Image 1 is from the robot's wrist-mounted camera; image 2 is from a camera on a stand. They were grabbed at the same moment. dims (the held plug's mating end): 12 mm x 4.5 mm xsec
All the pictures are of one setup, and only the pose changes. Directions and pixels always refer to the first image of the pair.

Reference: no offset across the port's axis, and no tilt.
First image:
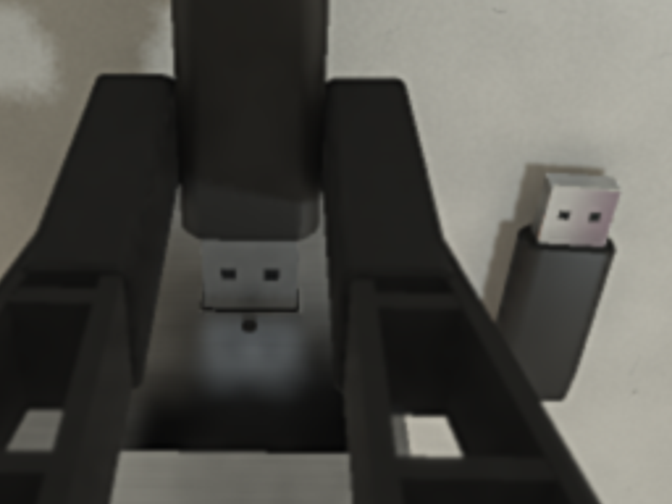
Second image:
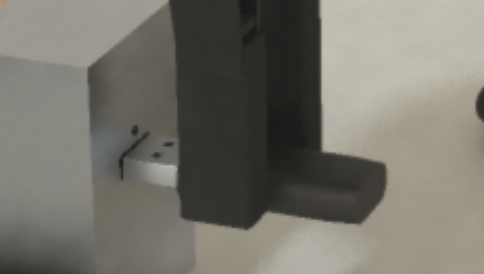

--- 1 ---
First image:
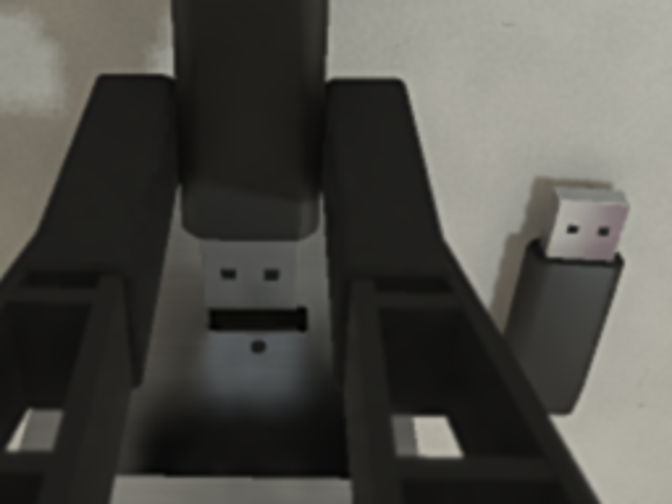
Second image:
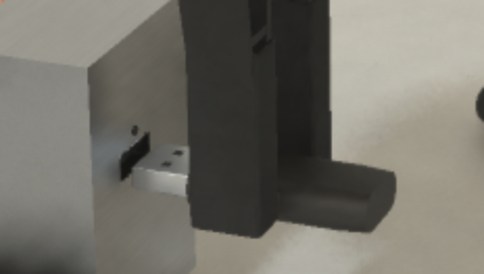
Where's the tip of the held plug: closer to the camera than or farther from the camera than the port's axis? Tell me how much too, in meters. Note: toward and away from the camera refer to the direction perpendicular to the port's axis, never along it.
Farther, 0.0021 m
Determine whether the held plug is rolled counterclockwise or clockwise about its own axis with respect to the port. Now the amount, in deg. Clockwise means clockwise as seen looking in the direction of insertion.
0 deg
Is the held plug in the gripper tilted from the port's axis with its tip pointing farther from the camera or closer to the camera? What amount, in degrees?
0 deg
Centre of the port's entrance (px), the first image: [259, 318]
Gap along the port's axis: 0.0016 m
